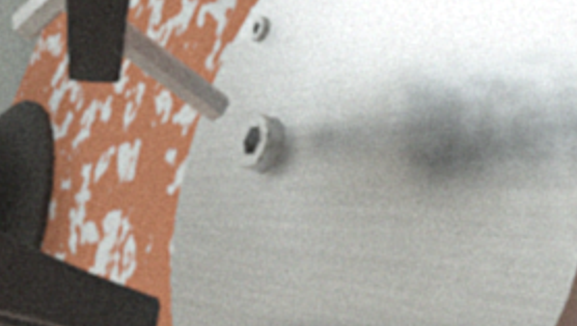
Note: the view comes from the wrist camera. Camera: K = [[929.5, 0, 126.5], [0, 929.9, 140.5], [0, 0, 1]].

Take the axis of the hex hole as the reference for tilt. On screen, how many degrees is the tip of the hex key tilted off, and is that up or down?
18°, down
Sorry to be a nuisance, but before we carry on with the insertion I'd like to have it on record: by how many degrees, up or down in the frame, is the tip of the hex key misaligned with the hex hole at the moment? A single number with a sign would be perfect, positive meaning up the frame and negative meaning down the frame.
-18°
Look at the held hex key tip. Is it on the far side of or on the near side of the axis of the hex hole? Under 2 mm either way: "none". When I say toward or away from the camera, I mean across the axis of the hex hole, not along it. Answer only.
none
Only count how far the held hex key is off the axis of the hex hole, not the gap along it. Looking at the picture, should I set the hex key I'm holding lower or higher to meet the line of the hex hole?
lower
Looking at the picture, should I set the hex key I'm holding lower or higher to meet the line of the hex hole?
lower
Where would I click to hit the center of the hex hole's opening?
(251, 140)
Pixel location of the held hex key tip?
(220, 109)
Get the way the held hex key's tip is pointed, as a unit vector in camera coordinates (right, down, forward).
[0.77, 0.54, 0.33]
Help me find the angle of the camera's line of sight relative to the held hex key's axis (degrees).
67
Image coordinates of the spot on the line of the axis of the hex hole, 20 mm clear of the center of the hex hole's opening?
(155, 111)
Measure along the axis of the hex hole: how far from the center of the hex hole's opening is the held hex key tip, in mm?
7 mm
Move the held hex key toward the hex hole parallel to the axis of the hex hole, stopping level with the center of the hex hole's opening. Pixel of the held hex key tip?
(255, 120)
